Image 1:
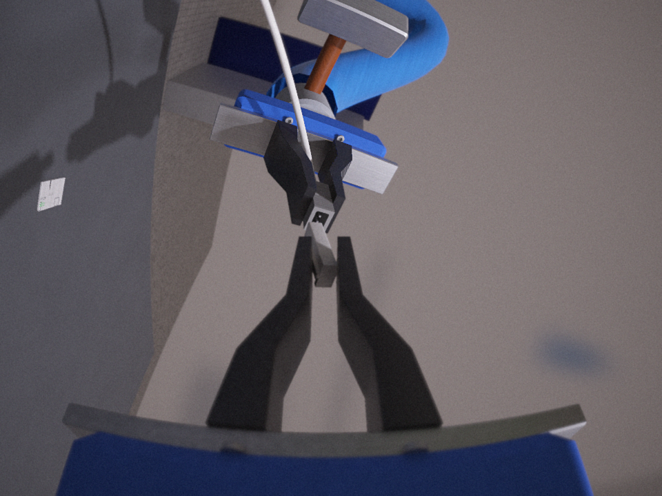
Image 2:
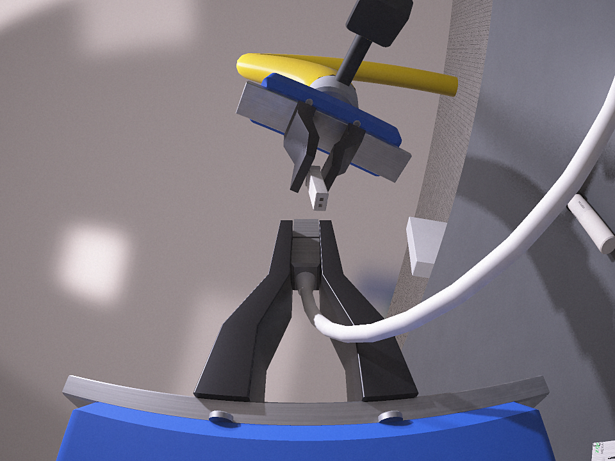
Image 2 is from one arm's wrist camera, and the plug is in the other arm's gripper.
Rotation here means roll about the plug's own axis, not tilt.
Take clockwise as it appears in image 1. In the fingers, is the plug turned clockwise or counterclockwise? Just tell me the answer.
Clockwise
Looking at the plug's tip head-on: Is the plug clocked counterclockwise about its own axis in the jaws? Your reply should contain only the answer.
Yes
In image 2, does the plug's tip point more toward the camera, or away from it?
Toward
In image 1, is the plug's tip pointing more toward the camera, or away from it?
Away
